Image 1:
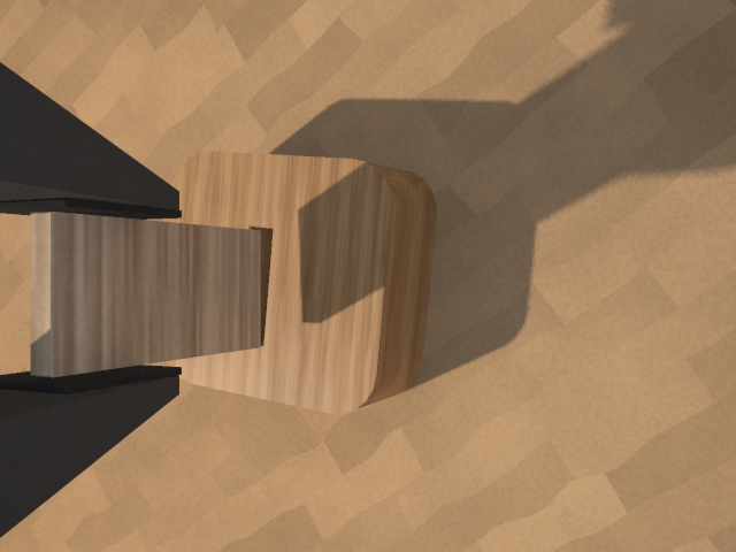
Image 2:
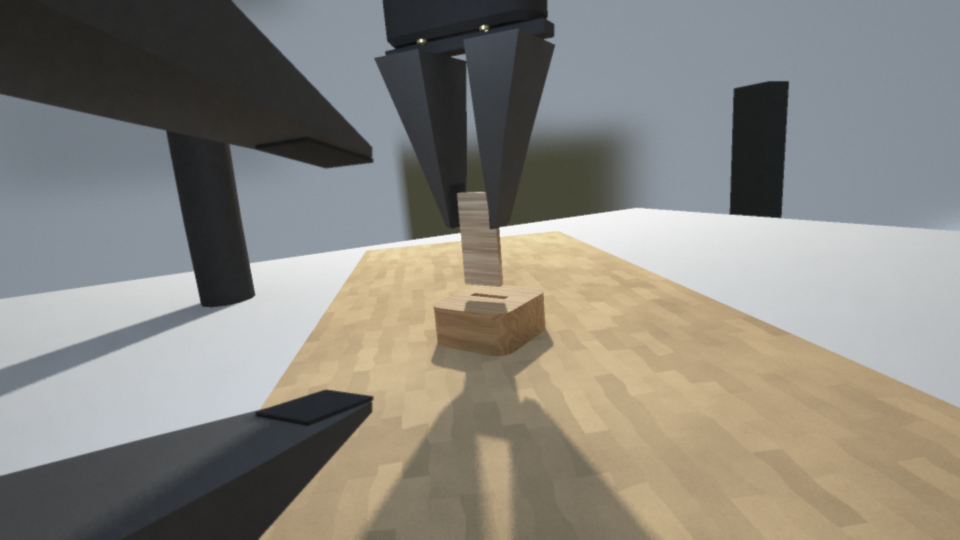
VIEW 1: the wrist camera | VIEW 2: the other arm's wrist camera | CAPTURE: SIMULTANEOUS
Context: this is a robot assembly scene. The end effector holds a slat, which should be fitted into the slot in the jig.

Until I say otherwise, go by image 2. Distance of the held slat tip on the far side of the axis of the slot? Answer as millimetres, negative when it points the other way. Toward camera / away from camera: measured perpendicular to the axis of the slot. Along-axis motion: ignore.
-3.6
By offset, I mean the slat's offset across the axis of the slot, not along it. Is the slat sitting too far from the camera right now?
No
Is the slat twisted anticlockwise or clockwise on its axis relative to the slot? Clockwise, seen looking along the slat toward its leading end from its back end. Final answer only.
anticlockwise
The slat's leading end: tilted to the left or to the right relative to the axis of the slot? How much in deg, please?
1° left
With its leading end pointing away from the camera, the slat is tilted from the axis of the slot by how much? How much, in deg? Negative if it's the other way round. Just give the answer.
2
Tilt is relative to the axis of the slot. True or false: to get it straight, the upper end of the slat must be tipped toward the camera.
False
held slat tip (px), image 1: (252, 288)
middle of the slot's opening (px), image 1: (256, 285)
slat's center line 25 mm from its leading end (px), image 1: (164, 291)
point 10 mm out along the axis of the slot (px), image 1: (225, 287)
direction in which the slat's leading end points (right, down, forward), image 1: [0.43, 0.00, 0.90]
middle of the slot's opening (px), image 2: (489, 296)
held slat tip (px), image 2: (483, 284)
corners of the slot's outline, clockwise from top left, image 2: (469, 295), (475, 293), (509, 296), (504, 299)
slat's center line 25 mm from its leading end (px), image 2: (480, 239)
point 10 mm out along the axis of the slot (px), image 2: (487, 278)
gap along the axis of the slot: 7.7 mm
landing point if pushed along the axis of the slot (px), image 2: (485, 298)
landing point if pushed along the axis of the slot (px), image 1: (274, 287)
